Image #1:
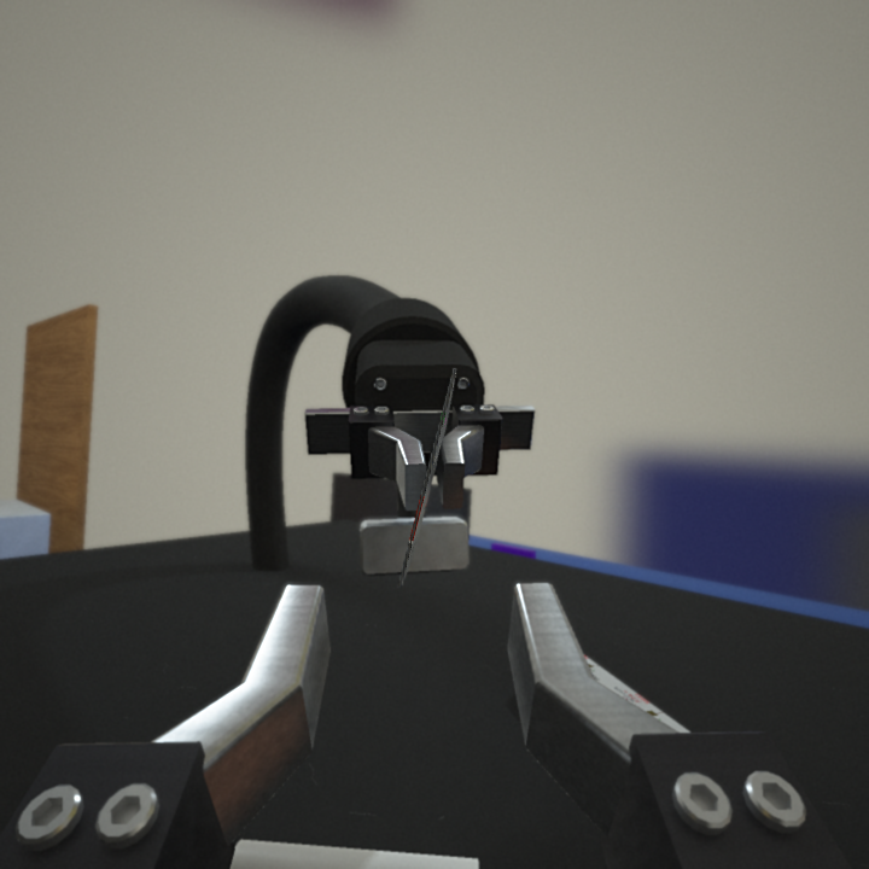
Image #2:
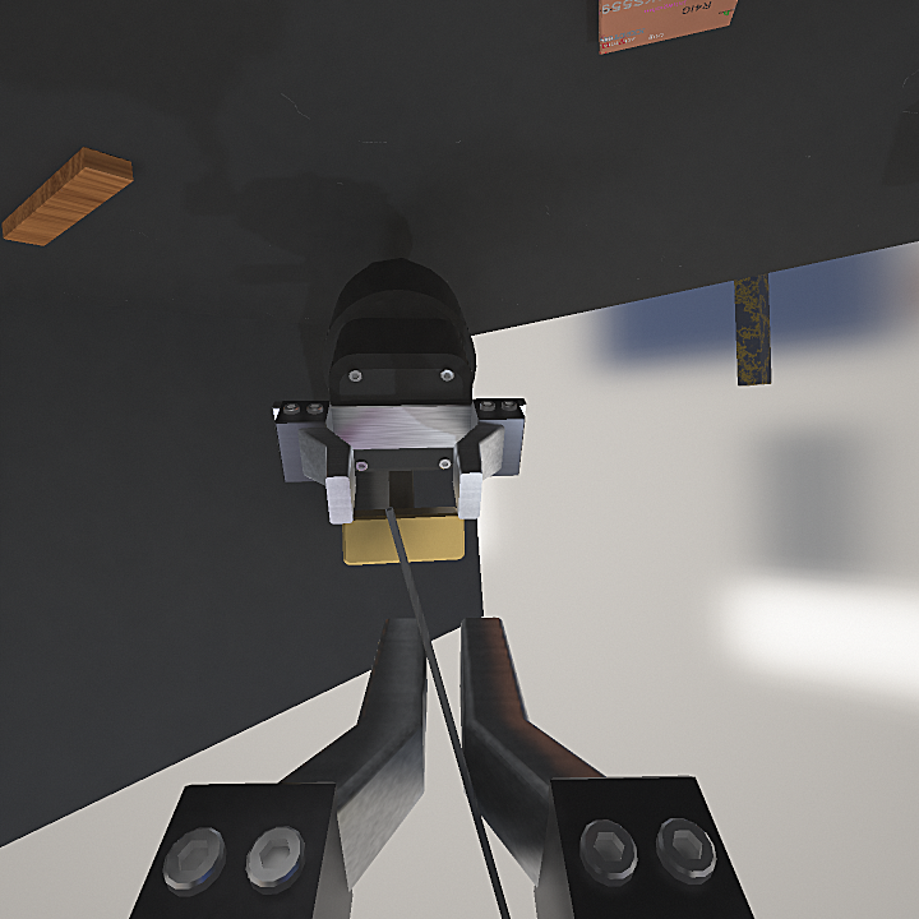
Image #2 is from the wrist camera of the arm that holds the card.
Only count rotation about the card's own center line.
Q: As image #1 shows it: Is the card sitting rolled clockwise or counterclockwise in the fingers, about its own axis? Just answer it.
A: clockwise
